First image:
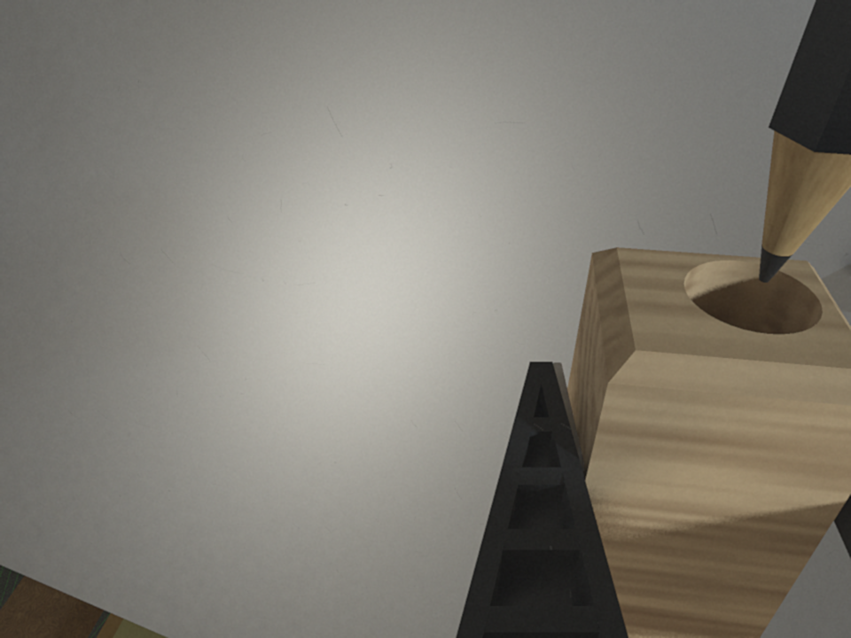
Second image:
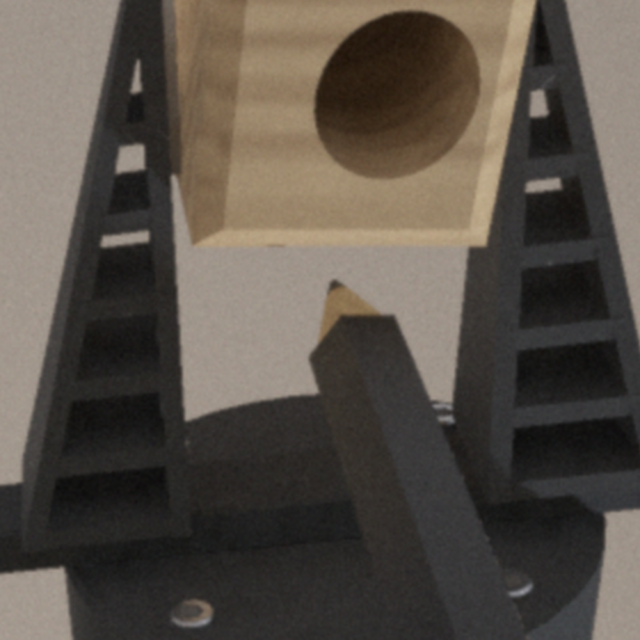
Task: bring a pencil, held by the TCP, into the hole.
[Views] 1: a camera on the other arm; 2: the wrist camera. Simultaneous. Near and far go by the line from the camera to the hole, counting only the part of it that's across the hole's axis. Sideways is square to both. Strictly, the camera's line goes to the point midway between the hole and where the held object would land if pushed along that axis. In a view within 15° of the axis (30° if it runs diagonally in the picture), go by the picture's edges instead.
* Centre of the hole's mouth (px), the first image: (751, 294)
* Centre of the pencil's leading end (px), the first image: (763, 279)
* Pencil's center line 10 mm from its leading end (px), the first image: (809, 176)
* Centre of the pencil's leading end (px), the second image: (334, 283)
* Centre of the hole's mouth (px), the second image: (396, 97)
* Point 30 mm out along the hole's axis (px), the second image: (468, 217)
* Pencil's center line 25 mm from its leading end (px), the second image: (385, 425)
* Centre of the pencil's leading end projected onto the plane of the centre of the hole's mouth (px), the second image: (318, 242)
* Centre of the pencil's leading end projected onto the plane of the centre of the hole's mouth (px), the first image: (730, 366)
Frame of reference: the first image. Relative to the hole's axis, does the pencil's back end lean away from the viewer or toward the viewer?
Toward
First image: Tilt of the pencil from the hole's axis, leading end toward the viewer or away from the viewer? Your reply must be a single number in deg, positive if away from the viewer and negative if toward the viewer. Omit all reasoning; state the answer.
3
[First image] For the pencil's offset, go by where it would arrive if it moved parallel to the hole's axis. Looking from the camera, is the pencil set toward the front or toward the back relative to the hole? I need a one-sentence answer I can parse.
It is set toward the front.
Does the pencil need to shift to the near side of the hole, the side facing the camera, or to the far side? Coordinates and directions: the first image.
far
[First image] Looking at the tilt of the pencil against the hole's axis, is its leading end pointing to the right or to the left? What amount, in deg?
2 degrees left
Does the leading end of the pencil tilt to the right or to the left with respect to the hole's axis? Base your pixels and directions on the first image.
Left
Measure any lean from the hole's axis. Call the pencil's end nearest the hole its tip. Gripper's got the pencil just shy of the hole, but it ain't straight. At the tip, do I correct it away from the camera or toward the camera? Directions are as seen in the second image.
Away
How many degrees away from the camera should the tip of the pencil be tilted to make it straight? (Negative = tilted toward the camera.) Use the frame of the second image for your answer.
3°
